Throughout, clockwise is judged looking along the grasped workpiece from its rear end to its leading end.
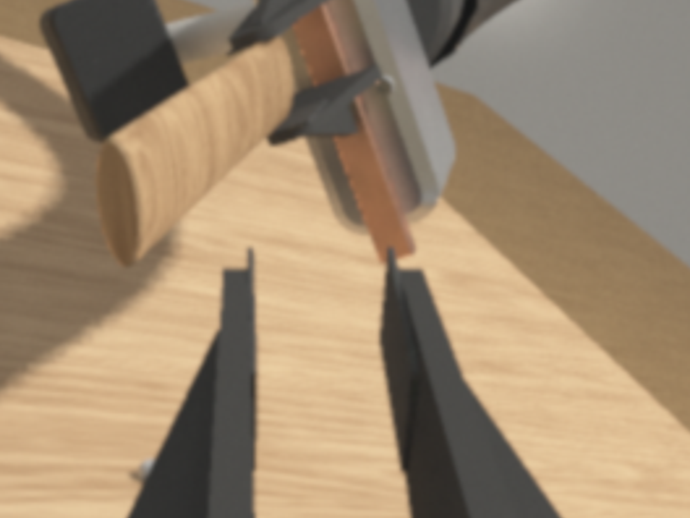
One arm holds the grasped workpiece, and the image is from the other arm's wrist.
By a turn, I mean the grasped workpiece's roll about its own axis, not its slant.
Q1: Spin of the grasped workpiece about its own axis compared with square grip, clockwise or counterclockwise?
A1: Counterclockwise
